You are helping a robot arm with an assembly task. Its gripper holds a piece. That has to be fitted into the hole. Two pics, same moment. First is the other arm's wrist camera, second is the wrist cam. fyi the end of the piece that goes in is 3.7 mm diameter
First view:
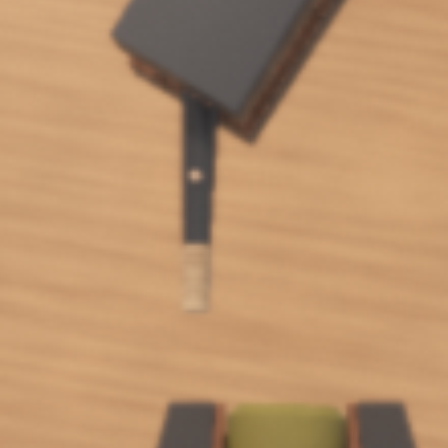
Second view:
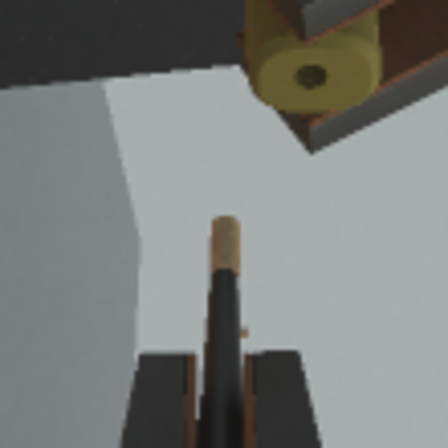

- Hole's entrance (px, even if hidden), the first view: (295, 406)
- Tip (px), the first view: (195, 311)
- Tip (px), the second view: (225, 223)
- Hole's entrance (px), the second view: (310, 77)
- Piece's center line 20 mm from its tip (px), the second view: (222, 357)
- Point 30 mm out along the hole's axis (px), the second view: (321, 274)
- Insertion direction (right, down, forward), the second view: [0.00, -0.85, 0.52]
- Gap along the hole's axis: 11.9 mm
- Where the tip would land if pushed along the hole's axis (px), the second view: (224, 151)
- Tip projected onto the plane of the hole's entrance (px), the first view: (191, 406)

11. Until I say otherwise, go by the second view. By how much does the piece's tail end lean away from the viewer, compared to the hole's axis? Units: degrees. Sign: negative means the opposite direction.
1

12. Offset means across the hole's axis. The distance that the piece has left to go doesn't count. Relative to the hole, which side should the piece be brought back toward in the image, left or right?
Right

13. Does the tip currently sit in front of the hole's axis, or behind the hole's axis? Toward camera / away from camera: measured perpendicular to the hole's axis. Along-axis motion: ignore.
Behind

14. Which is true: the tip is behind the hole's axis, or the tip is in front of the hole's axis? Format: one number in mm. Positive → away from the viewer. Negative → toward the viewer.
13.3
